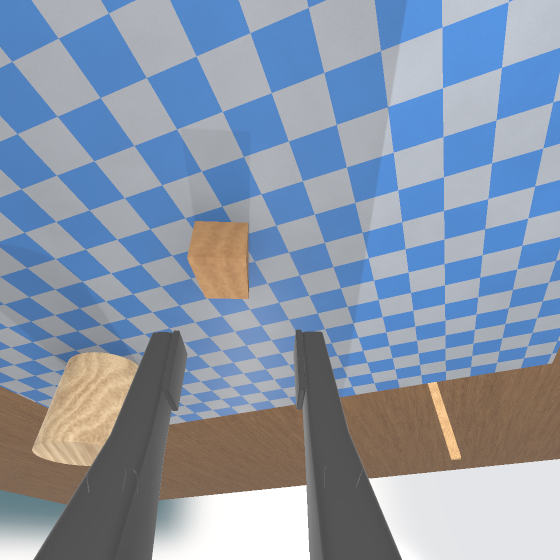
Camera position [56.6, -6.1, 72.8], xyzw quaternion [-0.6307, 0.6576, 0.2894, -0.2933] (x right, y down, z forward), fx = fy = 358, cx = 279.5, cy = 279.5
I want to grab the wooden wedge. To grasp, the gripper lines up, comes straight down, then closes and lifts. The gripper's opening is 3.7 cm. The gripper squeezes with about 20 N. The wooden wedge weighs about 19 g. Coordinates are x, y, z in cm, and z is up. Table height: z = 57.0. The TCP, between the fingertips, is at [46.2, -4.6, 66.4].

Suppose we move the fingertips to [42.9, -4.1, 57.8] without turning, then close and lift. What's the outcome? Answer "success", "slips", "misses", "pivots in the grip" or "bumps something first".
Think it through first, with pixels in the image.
Open fingertips: [214, 241] and [279, 242]
Their height above the table: 0.8 cm
Way in: a finger hits the wooden wedge at [208, 259].
Answer: bumps something first
